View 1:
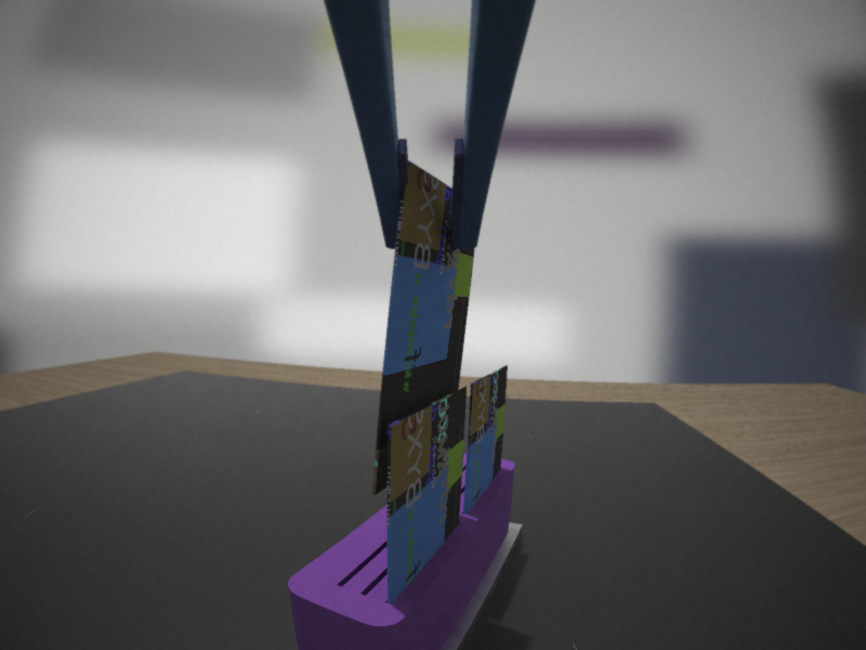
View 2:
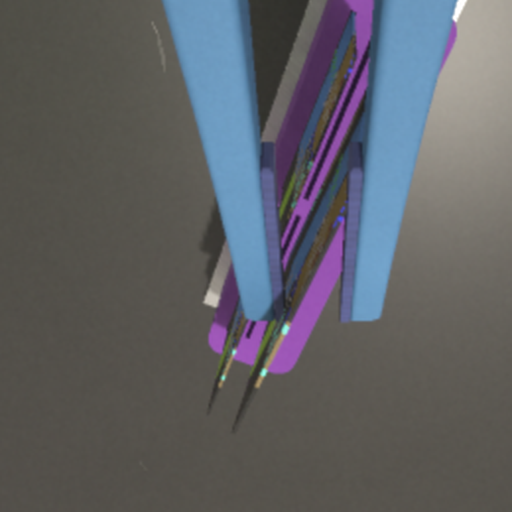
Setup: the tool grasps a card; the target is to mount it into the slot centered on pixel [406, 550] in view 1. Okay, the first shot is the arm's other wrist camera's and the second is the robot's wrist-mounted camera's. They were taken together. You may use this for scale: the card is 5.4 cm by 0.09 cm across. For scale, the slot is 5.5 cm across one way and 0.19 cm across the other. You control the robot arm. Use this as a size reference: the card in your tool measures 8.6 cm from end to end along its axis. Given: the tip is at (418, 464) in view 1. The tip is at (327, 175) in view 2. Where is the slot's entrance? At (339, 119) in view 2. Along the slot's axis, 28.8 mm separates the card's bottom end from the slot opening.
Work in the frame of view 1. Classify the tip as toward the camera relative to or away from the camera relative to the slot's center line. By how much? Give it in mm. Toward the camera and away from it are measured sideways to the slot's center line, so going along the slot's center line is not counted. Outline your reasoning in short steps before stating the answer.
View 1: tip at (418, 464), slot at (406, 550)
View 2: tip at (327, 175), slot at (339, 119)
Let g be the gap along the axis, d the offset away from view 1's camera, and s the offset to the right in view 1
s ≈ 3.1 mm
In view 1 it looks 27.7 mm out along the axis: 0.84 g + 0.54 d - 0.01 s = 27.7
In view 2 it looks 14.3 mm out along the axis: 0.28 g + 0.96 d + 0.03 s = 14.3
Solving: g = 28.9 mm, d = 6.4 mm
Answer: Away, 6.4 mm
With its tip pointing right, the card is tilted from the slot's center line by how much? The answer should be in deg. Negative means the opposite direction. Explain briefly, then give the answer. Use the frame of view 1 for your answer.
Tip at (418, 464)
50 mm back along its center line: (436, 306)
If it were straight, that would be at (423, 305)
The difference has a component of 12.2 px right
At about 3.36 px/mm, that's 12.2 / 3.36 = 3.6 mm
Its rear end leans asin(3.6 / 50) = 4° that way, so its tip points left
Answer: -4
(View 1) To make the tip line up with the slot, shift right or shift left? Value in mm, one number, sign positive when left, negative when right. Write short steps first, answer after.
Tip at (418, 464), slot at (406, 550)
Gap along the axis ≈ 28.8 mm
Pushed straight in, it lands at (416, 541)
Its miss has a component of 9.5 px right
Scale that way ≈ 3.03 px/mm
Offset = 9.5 / 3.03 = 3.1 mm
Answer: 3.1
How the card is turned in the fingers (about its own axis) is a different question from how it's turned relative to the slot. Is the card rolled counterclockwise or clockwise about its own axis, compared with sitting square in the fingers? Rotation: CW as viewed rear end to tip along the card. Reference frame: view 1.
Clockwise
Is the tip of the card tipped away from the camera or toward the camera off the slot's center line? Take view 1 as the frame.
Away
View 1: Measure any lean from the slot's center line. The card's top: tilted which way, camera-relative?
Toward the camera.
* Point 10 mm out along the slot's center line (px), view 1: (407, 524)
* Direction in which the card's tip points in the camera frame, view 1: [-0.11, 0.99, 0.09]
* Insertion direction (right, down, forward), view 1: [-0.04, 1.00, 0.05]
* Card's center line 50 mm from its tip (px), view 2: (306, 250)
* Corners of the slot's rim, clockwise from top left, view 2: (375, 24), (381, 27), (308, 199), (303, 197)
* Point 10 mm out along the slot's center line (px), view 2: (339, 129)
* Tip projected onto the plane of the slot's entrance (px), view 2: (329, 141)
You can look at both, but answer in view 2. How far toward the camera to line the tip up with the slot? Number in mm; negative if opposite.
6.5
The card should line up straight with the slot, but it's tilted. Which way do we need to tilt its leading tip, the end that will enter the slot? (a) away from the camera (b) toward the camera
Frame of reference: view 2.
b
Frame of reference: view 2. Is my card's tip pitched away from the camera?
Yes.
